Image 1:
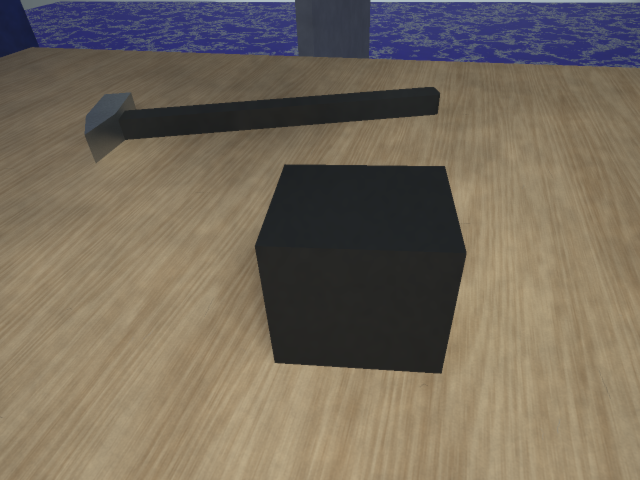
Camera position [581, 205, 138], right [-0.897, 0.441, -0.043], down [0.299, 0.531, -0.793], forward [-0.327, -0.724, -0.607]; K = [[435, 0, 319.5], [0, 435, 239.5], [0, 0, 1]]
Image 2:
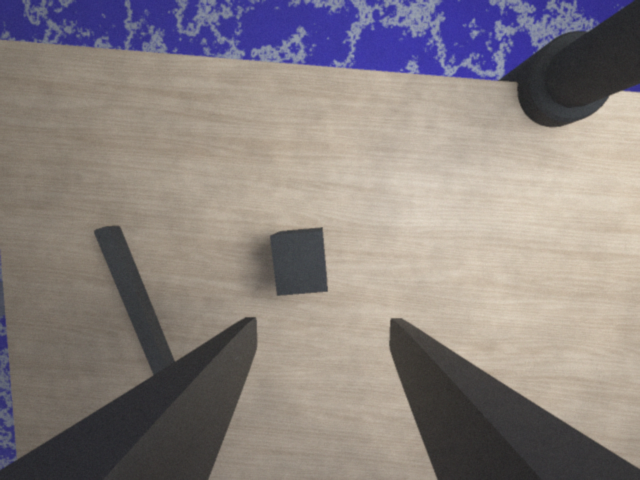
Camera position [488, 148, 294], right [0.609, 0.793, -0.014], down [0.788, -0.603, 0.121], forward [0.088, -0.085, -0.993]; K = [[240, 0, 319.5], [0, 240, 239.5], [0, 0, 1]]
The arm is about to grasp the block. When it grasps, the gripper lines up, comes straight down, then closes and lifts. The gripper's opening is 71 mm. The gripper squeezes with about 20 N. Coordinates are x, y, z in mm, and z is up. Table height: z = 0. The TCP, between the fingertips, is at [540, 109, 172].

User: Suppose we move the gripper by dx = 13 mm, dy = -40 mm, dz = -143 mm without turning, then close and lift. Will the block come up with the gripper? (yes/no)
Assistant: no

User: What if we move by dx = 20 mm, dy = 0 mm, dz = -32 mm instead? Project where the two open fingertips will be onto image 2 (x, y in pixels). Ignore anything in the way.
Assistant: [288, 330] and [394, 331]

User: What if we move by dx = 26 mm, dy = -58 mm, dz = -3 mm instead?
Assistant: [209, 421] and [331, 422]

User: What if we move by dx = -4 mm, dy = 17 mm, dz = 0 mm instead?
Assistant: [277, 308] and [412, 309]

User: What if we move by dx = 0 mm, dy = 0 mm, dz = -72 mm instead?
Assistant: [280, 288] and [365, 289]
